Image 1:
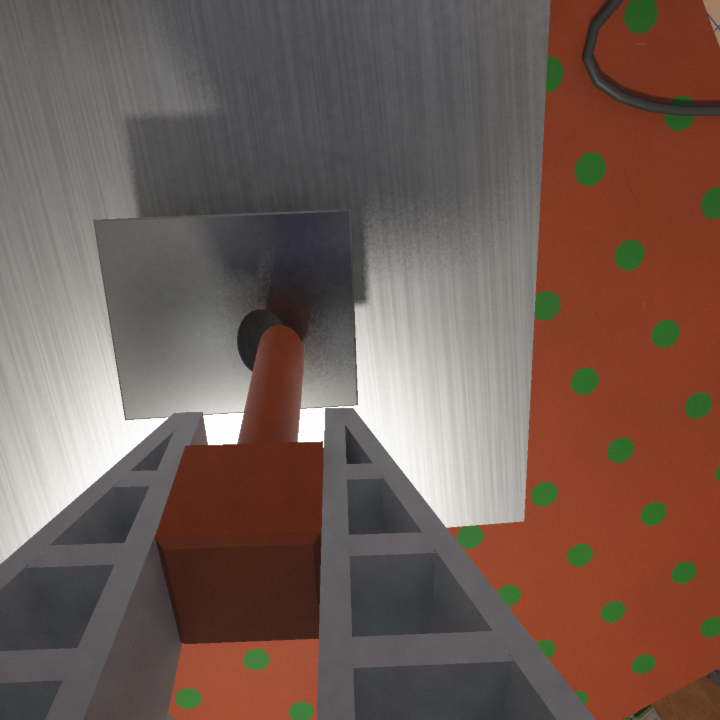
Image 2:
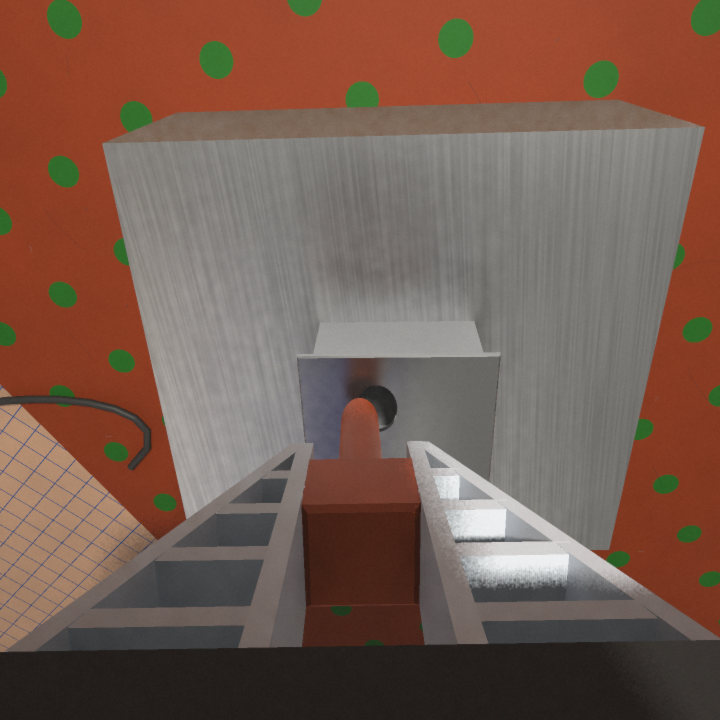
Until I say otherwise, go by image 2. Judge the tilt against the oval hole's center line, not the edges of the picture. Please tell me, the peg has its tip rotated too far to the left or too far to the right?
Too far to the left.

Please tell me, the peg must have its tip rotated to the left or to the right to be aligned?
To the right.

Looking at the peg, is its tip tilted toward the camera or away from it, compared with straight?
away

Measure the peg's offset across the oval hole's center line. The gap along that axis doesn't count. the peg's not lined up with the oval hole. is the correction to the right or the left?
to the right

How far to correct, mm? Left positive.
-4.3 mm

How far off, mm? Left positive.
4.3 mm
